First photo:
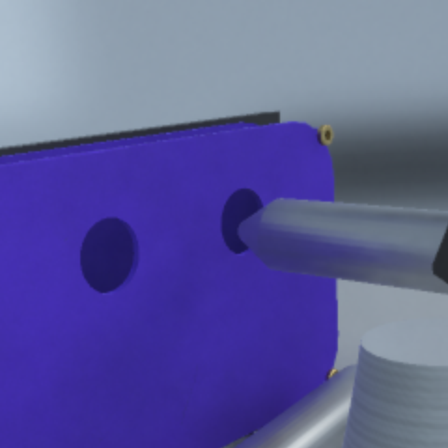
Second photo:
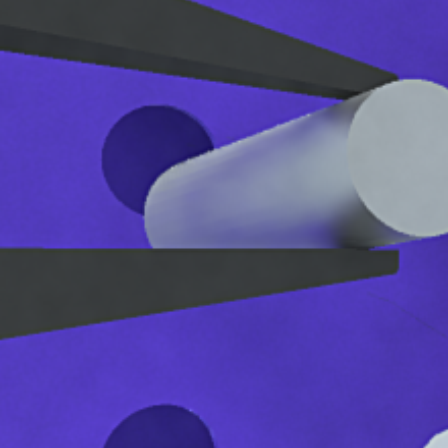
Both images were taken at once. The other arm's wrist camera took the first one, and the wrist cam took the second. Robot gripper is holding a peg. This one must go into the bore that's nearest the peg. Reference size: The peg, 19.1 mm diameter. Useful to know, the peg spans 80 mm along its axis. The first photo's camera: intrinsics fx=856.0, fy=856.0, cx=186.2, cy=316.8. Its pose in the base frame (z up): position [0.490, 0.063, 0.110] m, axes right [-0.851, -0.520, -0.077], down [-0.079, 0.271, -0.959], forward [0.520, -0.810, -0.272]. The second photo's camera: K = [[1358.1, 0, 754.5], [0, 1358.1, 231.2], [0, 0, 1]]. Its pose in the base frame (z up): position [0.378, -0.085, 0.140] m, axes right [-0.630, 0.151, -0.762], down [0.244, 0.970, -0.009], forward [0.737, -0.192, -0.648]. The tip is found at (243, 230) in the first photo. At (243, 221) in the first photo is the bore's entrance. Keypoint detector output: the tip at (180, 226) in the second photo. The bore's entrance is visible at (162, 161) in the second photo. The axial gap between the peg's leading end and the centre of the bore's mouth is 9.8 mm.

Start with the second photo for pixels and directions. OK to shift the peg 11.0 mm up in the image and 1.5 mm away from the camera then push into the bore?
No. Tilt the peg's tail end 5 degrees down in the image and 3 degrees toward the camera, pivoting on its tip. Then make that move, and guide it straight in.

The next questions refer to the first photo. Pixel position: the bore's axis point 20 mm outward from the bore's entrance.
(298, 226)

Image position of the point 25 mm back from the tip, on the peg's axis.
(322, 239)

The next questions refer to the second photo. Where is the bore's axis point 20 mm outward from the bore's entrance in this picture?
(202, 155)

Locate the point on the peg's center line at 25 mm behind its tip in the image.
(241, 209)

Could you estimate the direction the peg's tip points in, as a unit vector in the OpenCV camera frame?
[-0.67, 0.10, 0.73]

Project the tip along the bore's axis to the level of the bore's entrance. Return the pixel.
(161, 227)

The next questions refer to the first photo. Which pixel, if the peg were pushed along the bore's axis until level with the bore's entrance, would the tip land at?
(217, 228)

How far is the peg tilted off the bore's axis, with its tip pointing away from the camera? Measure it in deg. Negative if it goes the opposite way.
-6

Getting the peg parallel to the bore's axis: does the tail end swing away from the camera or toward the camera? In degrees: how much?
6 degrees toward
